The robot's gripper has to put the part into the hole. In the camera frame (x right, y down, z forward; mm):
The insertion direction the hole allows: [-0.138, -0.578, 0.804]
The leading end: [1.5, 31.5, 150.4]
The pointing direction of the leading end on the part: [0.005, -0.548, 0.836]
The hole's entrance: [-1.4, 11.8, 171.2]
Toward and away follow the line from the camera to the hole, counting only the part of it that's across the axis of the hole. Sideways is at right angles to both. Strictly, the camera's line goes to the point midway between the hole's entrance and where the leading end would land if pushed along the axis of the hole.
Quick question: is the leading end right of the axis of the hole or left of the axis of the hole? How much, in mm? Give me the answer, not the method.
1.6 mm left

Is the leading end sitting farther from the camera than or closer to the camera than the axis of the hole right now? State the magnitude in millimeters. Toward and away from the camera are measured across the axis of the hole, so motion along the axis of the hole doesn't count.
3.7 mm farther

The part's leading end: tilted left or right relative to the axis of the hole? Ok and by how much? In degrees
8° right

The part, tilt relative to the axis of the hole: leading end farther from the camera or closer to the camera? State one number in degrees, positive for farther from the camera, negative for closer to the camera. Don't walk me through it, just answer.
4
